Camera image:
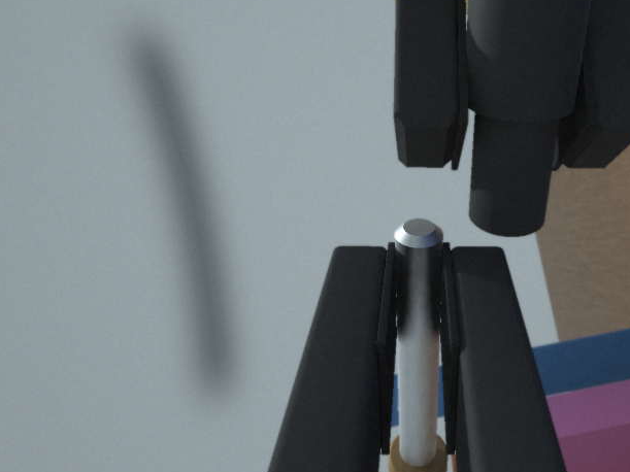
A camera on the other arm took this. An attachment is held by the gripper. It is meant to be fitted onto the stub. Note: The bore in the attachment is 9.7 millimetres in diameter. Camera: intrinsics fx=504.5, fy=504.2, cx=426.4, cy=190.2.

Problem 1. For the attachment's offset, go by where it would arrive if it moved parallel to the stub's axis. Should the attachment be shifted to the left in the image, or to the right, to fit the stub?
It should be shifted to the left.
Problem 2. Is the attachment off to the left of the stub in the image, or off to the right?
It's off to the right.
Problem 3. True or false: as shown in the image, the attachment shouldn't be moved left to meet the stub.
False
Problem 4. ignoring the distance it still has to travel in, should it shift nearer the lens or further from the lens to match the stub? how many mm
nearer the lens, 5 mm
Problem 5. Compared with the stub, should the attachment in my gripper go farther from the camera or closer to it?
It should go closer to the camera.
